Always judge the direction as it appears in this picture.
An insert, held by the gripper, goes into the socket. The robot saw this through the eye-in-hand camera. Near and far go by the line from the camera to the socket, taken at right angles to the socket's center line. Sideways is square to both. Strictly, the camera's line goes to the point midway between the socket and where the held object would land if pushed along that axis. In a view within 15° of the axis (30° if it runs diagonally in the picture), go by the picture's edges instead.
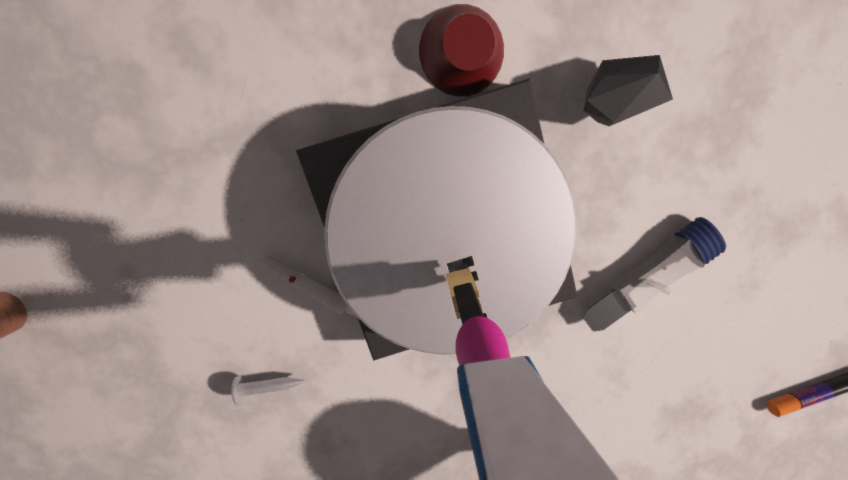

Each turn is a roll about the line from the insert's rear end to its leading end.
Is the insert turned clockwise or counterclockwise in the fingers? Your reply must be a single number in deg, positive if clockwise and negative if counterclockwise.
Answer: -7.2
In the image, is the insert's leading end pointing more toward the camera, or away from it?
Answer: away
